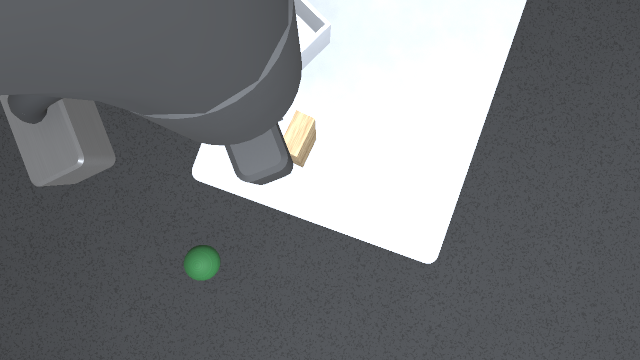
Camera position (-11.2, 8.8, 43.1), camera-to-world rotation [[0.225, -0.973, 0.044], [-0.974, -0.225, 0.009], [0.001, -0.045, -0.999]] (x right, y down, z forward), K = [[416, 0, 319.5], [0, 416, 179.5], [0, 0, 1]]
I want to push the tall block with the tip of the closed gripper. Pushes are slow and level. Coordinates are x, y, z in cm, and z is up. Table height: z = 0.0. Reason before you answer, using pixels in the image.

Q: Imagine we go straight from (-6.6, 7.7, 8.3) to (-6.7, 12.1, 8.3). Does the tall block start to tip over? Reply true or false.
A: Center of mass: (300, 143)
Path: (344, 148) to (292, 137)
The push is 8.3 cm up, and the edge of the base is 0.9 cm past the center of mass.
Tipping takes table friction over about 0.1, and most tables have more.
Answer: true
